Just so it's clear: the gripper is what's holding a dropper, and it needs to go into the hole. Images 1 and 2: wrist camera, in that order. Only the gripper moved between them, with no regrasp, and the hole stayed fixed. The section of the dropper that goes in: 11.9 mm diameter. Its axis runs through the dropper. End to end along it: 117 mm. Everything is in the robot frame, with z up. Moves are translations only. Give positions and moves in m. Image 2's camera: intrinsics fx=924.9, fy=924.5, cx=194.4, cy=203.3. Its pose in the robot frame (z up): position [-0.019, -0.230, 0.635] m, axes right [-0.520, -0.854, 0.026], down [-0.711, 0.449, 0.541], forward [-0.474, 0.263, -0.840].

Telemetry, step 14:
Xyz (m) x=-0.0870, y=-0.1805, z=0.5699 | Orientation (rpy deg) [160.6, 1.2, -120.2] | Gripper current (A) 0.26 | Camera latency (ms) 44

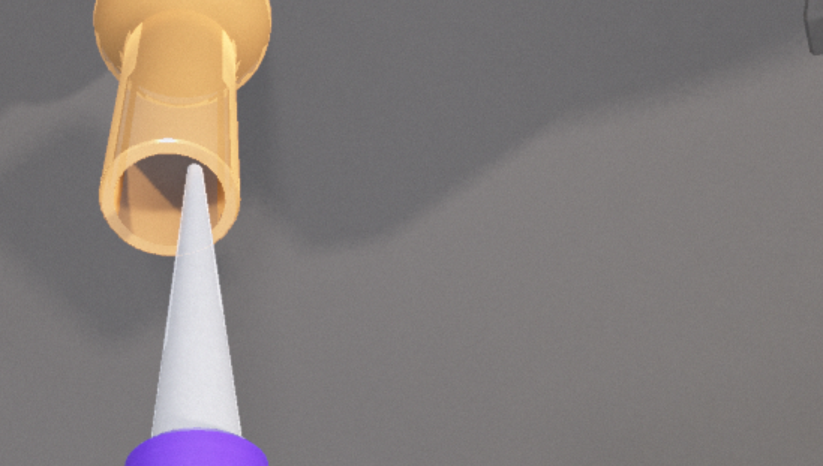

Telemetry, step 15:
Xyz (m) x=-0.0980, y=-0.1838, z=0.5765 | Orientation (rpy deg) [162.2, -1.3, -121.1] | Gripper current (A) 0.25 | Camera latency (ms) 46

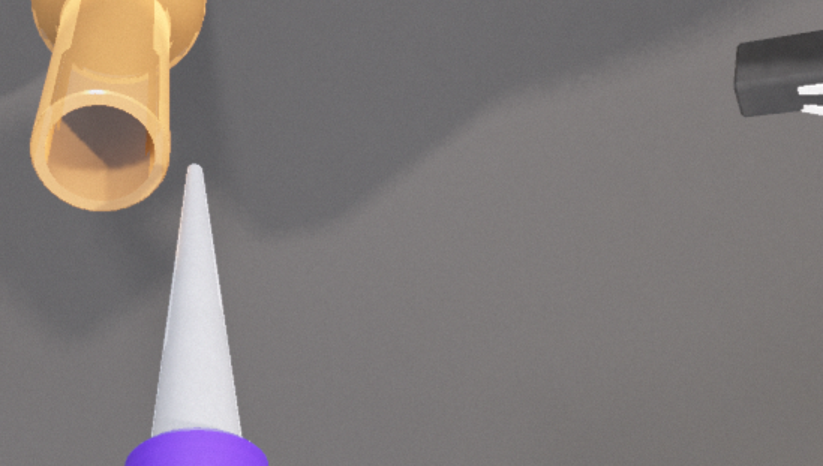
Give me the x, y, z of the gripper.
x=-0.0980, y=-0.1838, z=0.5765
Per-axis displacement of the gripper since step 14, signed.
x=-0.0110, y=-0.0033, z=0.0066
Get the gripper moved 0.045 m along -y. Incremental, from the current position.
x=0.0000, y=-0.0450, z=0.0000
